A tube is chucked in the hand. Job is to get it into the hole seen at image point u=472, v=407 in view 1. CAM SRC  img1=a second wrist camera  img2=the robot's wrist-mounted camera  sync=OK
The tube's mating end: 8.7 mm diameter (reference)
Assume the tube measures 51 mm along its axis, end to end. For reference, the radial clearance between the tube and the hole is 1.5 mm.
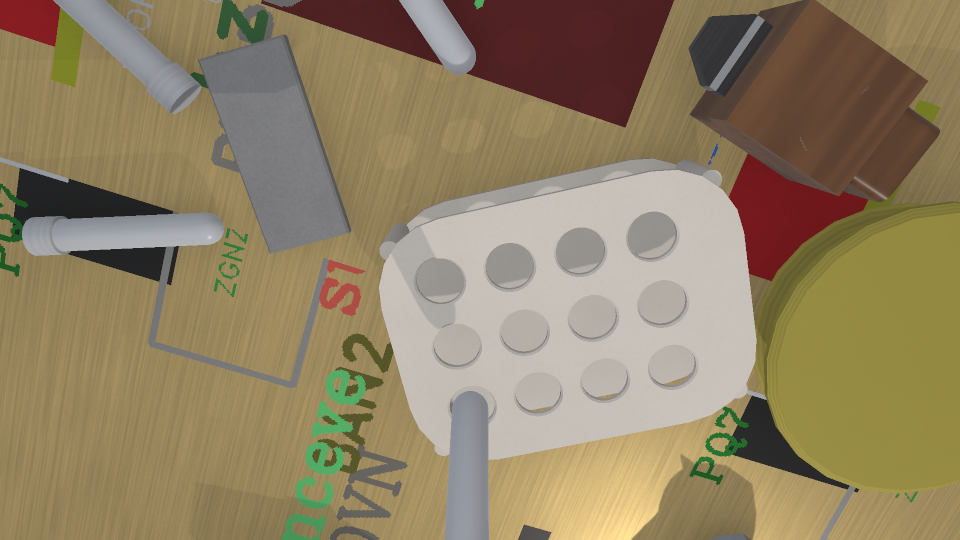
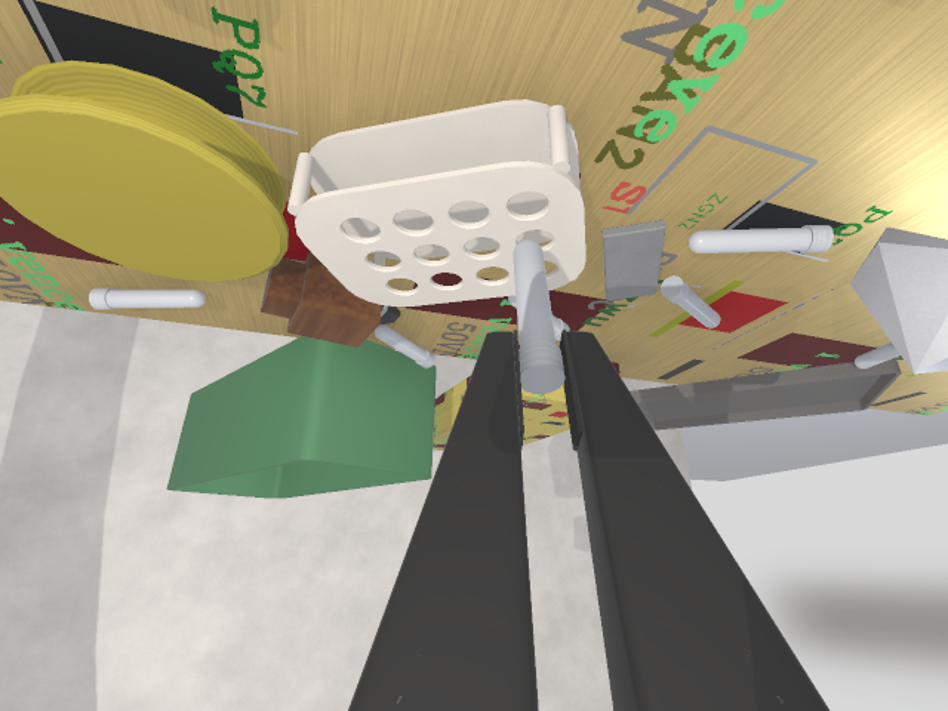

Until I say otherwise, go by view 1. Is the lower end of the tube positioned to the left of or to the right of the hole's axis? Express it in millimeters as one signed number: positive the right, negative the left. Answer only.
-0.5

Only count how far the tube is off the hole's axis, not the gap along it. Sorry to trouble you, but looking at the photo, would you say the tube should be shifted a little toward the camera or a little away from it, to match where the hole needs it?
away

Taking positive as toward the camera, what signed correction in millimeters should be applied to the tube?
-7.5 mm

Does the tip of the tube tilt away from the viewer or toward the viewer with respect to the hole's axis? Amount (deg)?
20 degrees toward
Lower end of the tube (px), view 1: (470, 396)
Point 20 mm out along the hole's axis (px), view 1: (470, 449)
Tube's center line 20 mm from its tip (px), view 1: (468, 464)
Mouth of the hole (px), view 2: (527, 206)
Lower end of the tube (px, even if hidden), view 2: (527, 246)
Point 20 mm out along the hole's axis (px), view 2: (530, 265)
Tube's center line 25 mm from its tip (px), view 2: (533, 302)
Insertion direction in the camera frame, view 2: [0.00, -0.92, 0.39]
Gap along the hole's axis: 8.4 mm
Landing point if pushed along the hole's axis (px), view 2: (526, 223)
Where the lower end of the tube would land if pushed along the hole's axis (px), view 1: (471, 380)

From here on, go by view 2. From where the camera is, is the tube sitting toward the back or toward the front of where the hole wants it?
back

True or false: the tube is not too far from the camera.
False
